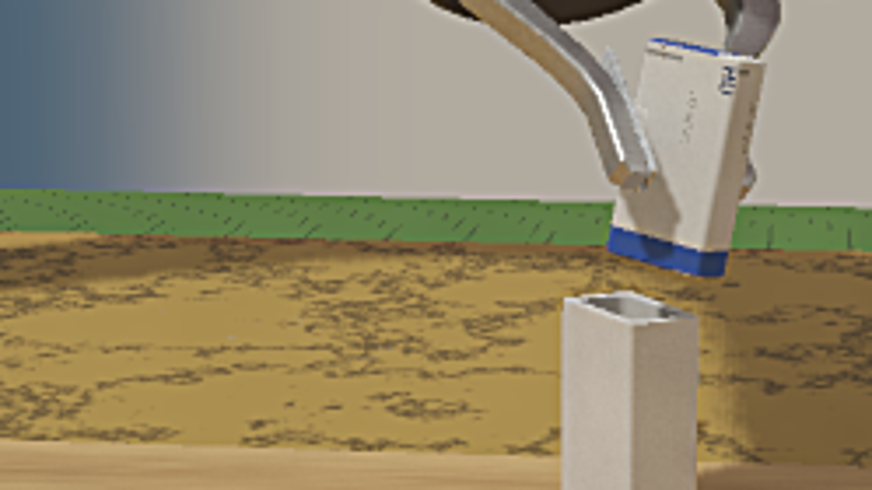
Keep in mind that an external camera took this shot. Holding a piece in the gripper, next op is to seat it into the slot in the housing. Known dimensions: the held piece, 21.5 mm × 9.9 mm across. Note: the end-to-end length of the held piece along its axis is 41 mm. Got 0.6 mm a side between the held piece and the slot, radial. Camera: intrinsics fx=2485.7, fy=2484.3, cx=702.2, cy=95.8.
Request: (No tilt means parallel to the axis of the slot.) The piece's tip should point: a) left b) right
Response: b
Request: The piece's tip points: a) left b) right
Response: a
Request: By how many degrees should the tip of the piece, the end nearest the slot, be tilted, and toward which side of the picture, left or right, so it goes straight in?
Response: 10° to the right
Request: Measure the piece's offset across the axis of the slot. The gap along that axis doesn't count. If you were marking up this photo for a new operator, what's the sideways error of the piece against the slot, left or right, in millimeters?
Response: Right, 6.4 mm
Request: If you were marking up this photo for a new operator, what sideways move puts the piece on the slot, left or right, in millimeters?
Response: Left, 6.4 mm
